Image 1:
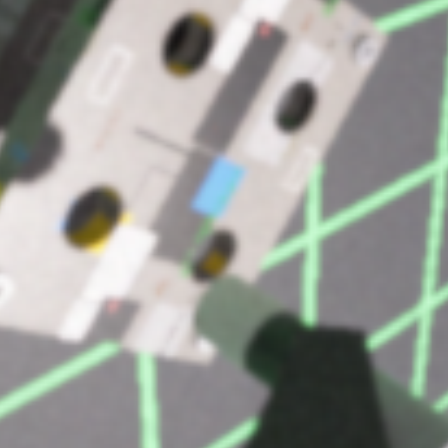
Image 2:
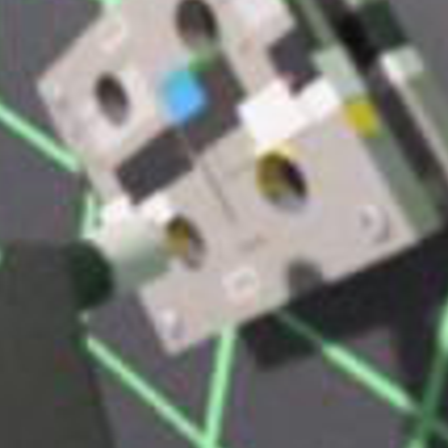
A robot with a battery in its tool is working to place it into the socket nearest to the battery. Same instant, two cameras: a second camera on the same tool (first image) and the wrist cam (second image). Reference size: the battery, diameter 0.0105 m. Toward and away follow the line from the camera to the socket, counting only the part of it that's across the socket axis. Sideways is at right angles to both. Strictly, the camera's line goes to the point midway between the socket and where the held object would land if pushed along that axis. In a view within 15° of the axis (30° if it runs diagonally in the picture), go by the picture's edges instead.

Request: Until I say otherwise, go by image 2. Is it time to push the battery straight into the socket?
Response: Yes. It's lined up and straight, so guide it straight in.
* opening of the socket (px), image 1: (94, 217)
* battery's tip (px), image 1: (218, 305)
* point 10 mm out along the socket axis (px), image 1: (132, 245)
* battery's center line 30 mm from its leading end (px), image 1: (369, 412)
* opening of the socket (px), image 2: (281, 184)
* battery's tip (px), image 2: (150, 244)
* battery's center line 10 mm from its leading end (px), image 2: (99, 266)
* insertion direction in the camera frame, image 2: [0.76, -0.23, 0.61]
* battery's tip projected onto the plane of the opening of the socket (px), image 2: (281, 184)
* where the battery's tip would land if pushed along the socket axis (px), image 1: (93, 217)
